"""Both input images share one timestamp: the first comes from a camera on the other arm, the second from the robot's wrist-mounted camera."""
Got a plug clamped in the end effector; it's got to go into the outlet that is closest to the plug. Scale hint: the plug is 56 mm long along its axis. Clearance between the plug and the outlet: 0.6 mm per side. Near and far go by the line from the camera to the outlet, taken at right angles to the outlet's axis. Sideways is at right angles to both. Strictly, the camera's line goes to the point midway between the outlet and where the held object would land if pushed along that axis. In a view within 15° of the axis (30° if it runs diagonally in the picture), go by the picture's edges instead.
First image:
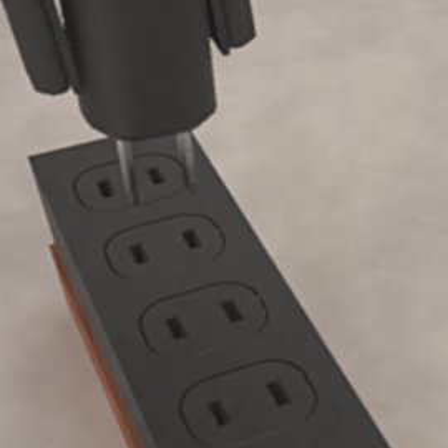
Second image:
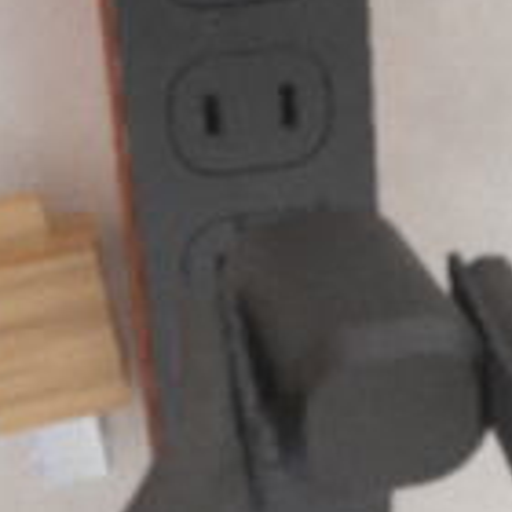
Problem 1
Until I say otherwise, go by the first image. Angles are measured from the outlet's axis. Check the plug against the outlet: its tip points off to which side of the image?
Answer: Left

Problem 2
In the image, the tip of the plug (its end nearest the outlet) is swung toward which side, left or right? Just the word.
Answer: left

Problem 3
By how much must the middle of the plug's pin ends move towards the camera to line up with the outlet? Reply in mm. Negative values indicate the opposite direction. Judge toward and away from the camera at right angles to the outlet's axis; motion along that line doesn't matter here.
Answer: -9.7

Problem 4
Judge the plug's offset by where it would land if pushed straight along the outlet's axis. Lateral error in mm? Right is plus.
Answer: 2.0 mm

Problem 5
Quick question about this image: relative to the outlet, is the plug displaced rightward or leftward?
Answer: It's displaced rightward.

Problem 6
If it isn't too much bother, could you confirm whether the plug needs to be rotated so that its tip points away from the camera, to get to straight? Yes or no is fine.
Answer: Yes

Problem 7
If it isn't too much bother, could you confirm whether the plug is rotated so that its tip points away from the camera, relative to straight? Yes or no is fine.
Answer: No

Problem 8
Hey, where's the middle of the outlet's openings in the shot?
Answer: (164, 245)

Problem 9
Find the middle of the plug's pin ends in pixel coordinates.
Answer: (162, 193)

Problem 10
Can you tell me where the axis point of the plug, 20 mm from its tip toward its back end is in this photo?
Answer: (149, 111)

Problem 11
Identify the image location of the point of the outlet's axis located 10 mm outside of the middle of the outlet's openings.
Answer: (156, 211)

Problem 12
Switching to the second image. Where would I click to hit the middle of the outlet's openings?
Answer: (250, 111)

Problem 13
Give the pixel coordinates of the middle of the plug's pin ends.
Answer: (278, 222)

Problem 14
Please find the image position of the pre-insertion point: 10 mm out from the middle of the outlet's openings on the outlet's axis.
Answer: (260, 135)

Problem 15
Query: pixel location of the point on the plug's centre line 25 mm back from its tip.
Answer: (322, 298)

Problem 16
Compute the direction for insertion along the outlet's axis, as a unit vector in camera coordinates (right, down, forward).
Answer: [-0.10, -0.33, 0.94]

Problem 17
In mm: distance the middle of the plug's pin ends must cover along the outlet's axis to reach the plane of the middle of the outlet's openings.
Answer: 21.1 mm

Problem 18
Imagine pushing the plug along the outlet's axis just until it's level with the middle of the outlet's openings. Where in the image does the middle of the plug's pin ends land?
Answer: (256, 165)

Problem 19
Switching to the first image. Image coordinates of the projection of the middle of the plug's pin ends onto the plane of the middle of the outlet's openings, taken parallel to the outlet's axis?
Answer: (179, 268)
